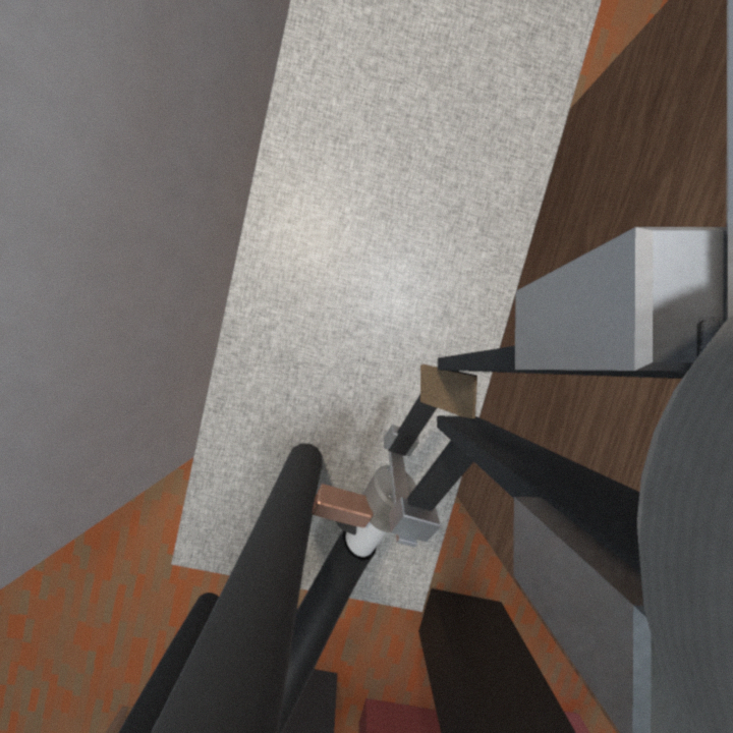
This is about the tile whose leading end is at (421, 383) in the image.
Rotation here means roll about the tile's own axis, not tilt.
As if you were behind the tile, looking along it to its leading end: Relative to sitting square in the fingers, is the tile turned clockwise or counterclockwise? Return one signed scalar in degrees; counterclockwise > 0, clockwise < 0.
13
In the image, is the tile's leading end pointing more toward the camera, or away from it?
Away
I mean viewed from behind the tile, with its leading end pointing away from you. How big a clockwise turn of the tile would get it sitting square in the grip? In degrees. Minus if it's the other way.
13
